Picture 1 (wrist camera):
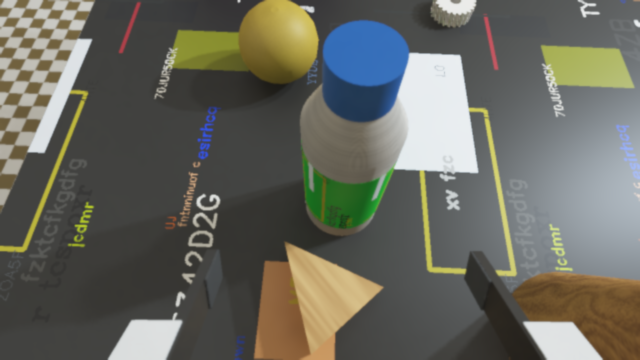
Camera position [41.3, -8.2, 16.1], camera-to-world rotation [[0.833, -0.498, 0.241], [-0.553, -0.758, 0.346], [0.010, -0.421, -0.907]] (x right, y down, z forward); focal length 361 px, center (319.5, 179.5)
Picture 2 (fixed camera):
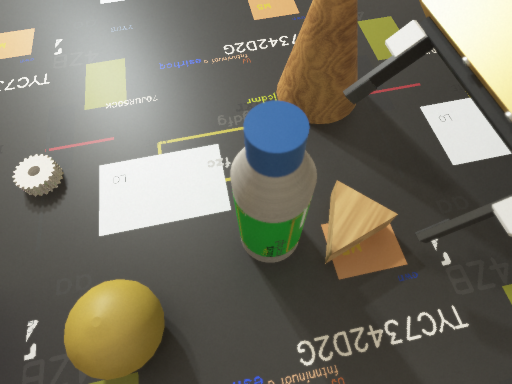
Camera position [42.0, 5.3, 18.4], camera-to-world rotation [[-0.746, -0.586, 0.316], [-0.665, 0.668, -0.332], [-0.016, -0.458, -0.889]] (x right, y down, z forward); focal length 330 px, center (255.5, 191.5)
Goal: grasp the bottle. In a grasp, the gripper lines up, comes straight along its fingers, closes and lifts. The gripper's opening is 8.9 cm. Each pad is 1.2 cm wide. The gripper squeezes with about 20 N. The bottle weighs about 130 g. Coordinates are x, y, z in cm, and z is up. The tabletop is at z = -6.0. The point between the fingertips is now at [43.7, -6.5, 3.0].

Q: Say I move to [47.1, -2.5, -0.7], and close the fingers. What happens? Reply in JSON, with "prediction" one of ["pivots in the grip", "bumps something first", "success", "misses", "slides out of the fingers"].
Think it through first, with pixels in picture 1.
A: Open fingertips: [263, 177] and [436, 178]
Their height above the table: 5.3 cm
Way in: clear.
The fingers overlap it by 2.5 cm from their tips.
Width at the pads: 4.4 cm
Once gripped, the pads press on it about 10° from head-on.
Weight: about 130 g
Center of mass: [347, 160]
The pads can hold that.
Answer: {"prediction": "success"}

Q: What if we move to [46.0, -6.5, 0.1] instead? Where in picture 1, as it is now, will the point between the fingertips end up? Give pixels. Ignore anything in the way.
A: [382, 248]

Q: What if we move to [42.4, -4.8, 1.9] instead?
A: [293, 251]

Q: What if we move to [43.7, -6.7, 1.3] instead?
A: [344, 278]
